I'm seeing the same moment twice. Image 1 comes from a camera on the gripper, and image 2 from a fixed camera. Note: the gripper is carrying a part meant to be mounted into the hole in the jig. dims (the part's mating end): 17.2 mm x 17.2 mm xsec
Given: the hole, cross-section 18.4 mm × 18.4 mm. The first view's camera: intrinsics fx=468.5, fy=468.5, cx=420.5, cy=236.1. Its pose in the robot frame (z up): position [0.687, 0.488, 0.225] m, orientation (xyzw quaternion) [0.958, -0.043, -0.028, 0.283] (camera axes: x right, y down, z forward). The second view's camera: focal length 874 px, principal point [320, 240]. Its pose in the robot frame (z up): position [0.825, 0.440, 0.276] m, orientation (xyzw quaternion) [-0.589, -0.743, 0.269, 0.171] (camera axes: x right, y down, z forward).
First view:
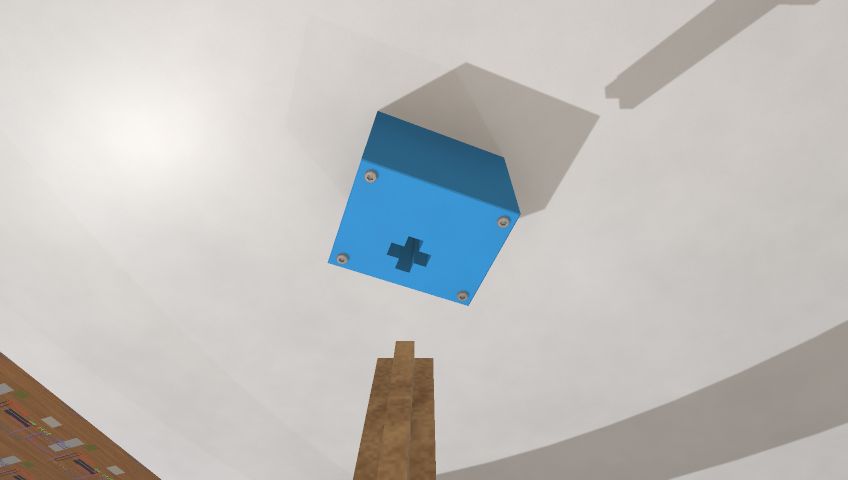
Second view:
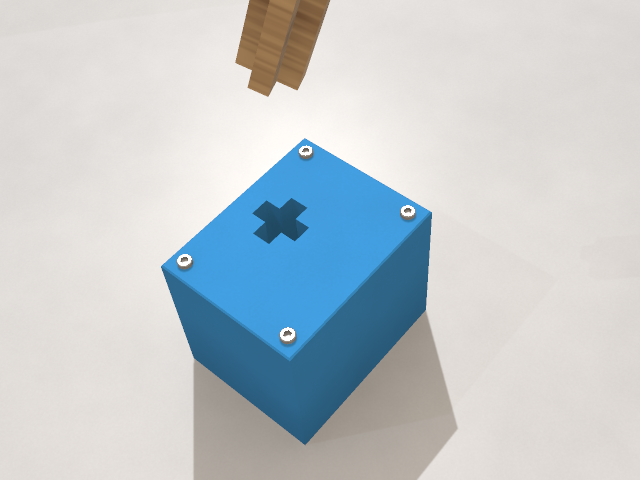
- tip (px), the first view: [405, 366]
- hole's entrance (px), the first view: [408, 254]
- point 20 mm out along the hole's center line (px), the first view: [406, 283]
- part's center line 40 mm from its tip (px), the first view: [397, 457]
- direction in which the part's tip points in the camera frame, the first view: [0.01, -0.25, 0.97]
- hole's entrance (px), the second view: [280, 220]
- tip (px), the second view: [270, 69]
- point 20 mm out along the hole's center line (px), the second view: [273, 179]
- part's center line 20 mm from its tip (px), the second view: [285, 14]
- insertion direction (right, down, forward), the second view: [0.06, 0.60, 0.80]
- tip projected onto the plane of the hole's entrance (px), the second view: [293, 230]
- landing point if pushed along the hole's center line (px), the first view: [414, 244]

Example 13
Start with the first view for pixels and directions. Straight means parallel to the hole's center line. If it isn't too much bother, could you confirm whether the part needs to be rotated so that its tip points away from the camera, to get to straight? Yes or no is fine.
No

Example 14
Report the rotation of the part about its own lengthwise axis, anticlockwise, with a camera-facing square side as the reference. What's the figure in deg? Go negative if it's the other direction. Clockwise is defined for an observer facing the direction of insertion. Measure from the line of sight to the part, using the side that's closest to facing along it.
+5

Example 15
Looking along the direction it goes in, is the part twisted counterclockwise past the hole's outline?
Yes.

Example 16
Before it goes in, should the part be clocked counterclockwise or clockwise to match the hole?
clockwise

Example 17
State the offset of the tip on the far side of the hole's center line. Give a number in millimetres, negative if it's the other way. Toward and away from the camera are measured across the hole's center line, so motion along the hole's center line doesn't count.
-5.5

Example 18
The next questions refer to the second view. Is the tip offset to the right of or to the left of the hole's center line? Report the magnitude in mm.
right, 3.6 mm
